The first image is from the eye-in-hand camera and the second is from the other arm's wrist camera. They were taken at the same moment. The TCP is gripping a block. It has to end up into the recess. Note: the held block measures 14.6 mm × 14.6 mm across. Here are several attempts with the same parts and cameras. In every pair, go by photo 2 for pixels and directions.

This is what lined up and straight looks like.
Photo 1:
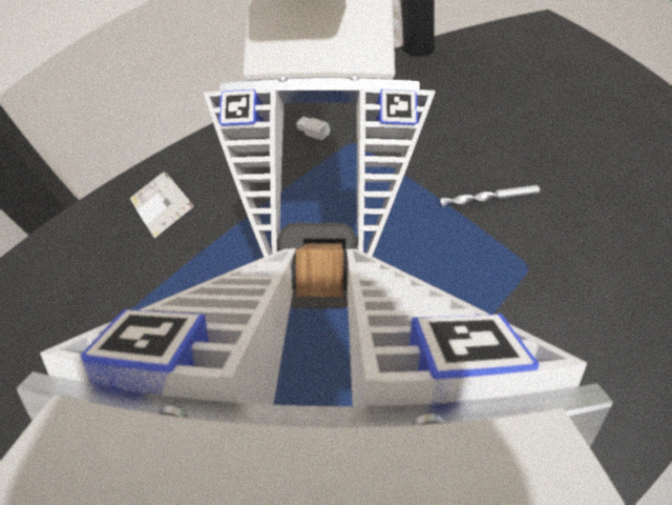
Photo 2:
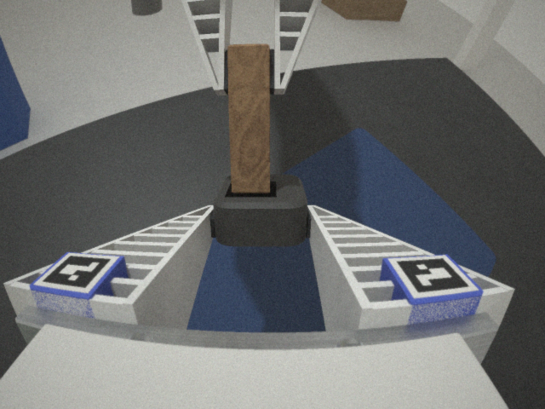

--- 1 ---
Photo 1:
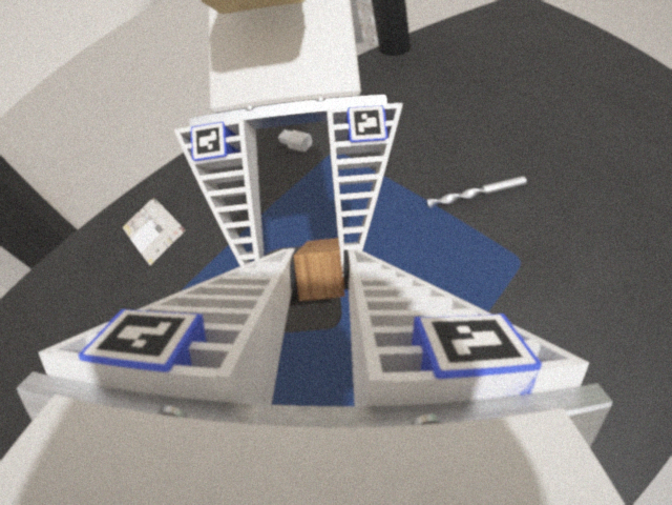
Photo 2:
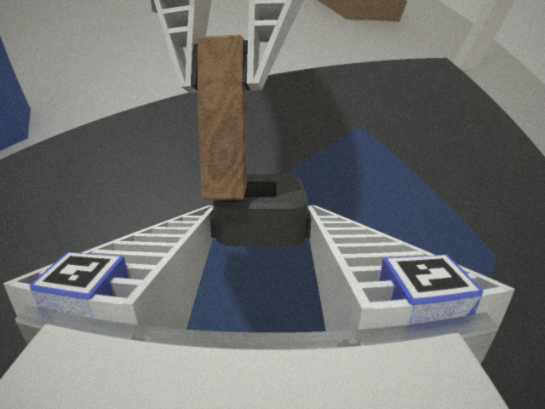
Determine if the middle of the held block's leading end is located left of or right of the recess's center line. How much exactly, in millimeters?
Left, 10 mm

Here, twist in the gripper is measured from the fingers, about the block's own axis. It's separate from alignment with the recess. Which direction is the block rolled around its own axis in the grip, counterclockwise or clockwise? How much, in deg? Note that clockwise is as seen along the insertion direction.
Counterclockwise, 6°

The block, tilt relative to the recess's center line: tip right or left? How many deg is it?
Left, 1°

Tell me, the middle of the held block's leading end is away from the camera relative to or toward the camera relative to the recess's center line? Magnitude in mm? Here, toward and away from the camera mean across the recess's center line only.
Toward, 11 mm

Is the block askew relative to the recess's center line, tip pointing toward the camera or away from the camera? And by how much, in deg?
Toward, 3°
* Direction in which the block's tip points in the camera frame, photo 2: [-0.01, 0.95, 0.32]

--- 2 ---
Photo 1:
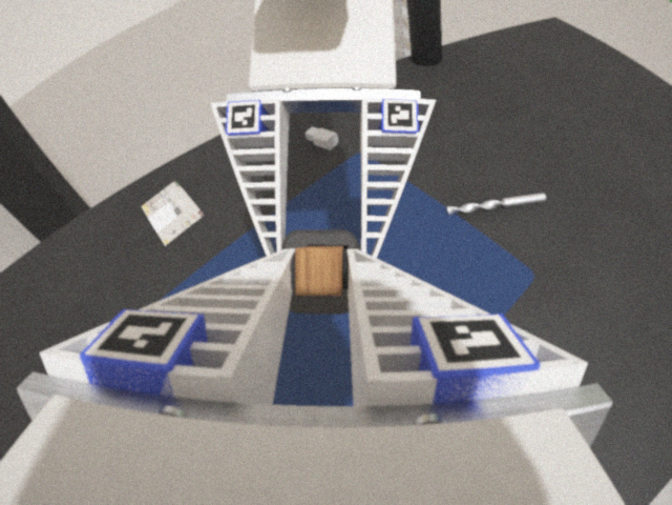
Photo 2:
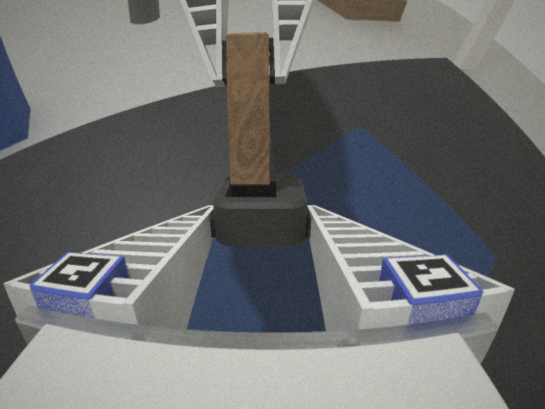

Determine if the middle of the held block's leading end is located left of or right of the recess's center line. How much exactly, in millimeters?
0 mm

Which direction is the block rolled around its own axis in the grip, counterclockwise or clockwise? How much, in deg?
0°

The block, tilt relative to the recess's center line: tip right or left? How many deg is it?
0°

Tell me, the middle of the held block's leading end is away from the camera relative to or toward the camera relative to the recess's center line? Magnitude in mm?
Toward, 2 mm

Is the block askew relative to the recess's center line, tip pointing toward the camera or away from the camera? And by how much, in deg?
0°
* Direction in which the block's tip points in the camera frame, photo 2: [0.00, 0.93, 0.37]

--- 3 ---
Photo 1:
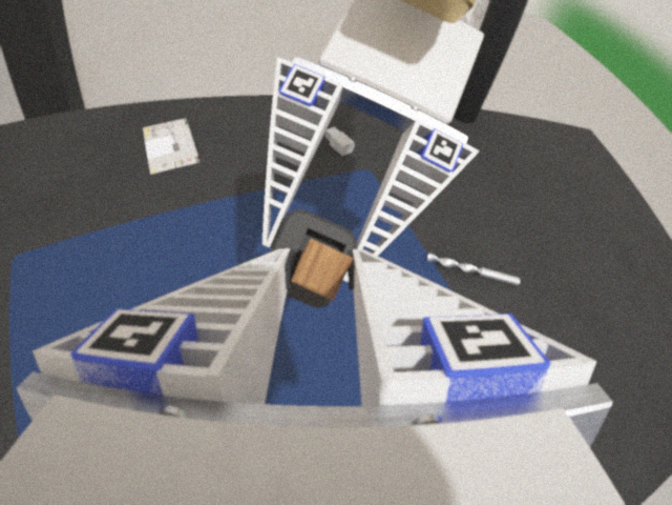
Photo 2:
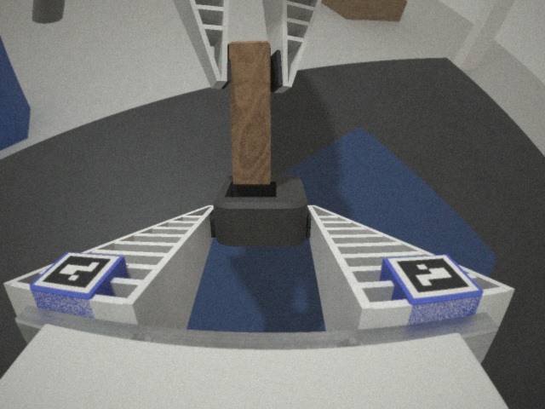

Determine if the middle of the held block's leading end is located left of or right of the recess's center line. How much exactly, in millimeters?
Right, 1 mm

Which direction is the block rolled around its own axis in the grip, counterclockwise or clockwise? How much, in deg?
Clockwise, 25°

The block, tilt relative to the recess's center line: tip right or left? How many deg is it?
0°

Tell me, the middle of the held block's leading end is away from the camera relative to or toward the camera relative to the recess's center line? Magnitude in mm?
Away, 5 mm

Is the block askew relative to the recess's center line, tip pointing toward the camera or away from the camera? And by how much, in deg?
Away, 1°
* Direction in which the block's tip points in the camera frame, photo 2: [0.00, 0.92, 0.39]

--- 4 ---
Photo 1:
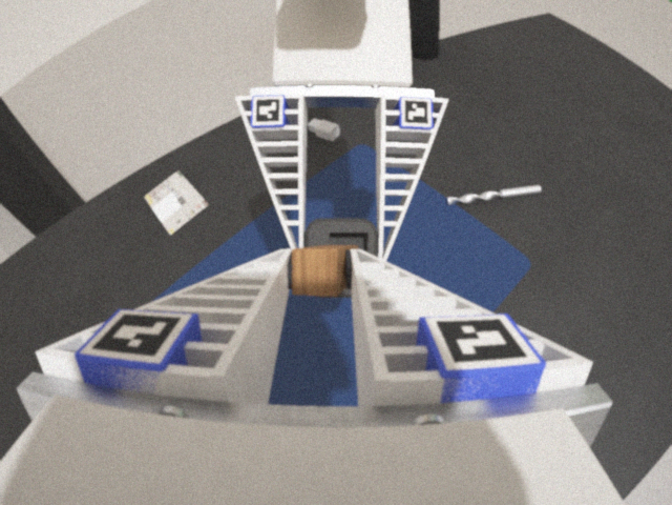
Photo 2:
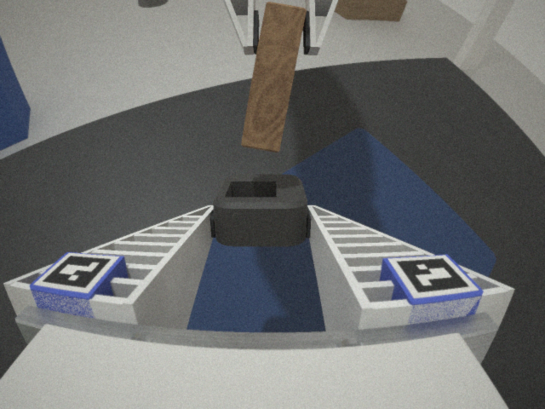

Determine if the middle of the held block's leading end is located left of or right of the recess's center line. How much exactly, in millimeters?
Right, 4 mm

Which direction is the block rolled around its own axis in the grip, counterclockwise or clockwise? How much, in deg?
0°

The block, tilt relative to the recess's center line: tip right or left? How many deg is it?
Left, 10°

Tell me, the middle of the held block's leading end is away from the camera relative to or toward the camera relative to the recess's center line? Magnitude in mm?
Away, 3 mm

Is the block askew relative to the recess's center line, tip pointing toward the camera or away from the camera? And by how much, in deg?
Away, 1°
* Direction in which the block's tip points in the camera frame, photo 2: [-0.18, 0.91, 0.38]

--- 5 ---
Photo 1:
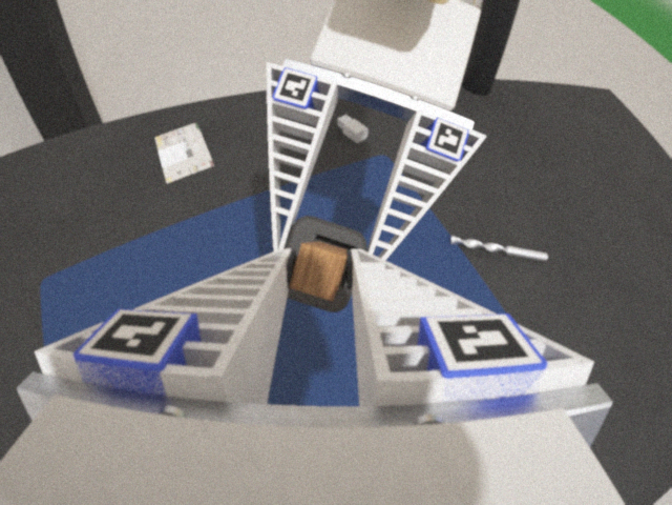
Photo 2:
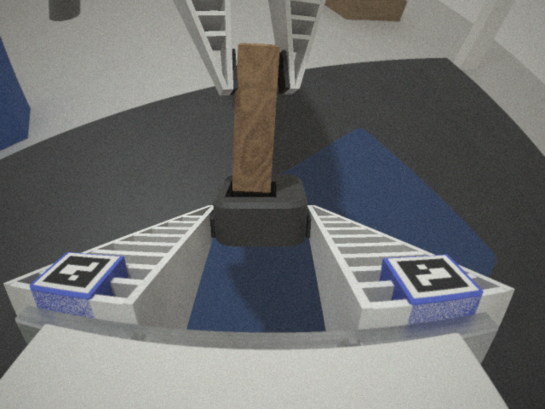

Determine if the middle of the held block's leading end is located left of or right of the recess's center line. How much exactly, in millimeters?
0 mm

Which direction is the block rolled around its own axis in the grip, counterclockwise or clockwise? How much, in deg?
Clockwise, 16°

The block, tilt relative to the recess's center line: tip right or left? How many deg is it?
Left, 4°

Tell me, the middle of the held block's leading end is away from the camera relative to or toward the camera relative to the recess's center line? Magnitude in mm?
0 mm
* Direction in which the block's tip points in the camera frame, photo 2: [-0.06, 0.93, 0.37]
